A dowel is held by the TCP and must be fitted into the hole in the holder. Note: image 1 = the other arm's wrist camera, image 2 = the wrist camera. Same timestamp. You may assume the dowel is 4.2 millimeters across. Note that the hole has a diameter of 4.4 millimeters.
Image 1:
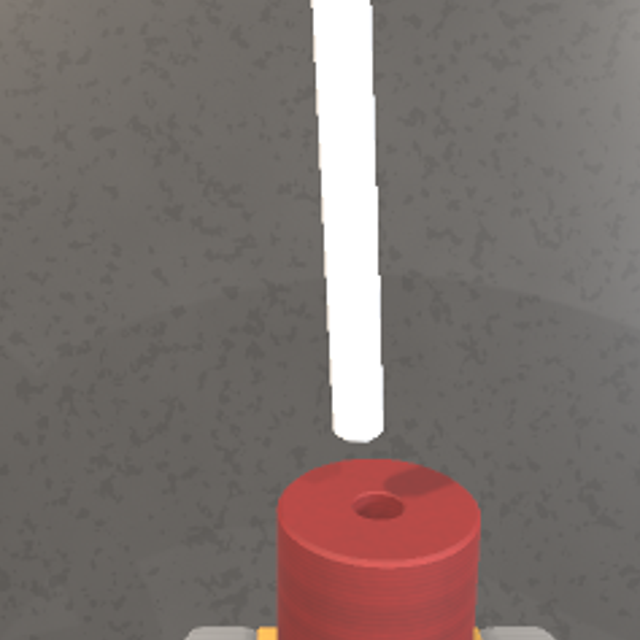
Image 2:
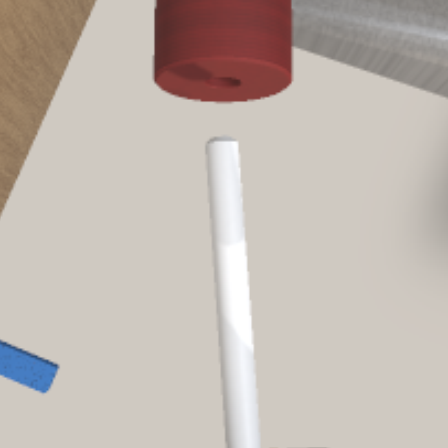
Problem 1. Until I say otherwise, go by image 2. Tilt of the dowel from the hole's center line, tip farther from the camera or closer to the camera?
Closer
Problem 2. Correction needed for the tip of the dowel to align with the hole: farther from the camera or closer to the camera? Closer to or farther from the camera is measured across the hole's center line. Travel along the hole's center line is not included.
Closer
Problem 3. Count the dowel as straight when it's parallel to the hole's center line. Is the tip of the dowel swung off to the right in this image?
No.
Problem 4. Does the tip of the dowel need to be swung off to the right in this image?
Yes.
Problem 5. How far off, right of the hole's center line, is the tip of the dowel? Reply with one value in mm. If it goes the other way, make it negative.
-0.2
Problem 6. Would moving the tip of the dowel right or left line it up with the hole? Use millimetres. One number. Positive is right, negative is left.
0.2
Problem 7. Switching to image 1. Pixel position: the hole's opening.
(378, 505)
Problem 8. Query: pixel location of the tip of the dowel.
(358, 434)
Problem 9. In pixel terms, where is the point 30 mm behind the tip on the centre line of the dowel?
(344, 83)
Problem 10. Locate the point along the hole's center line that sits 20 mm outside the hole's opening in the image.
(384, 285)
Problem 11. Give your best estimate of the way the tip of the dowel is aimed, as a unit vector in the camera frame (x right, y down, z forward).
[0.06, 0.92, 0.38]
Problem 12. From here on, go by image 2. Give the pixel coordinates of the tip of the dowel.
(221, 138)
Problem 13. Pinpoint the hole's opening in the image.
(222, 83)
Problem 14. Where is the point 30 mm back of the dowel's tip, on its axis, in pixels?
(238, 382)
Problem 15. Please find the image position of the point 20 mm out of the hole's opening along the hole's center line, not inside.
(222, 241)
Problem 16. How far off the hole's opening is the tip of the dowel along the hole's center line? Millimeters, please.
6.7 mm
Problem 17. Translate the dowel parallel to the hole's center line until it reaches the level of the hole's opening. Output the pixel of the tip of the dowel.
(221, 87)
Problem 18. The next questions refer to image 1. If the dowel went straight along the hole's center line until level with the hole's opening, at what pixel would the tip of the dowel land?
(357, 504)
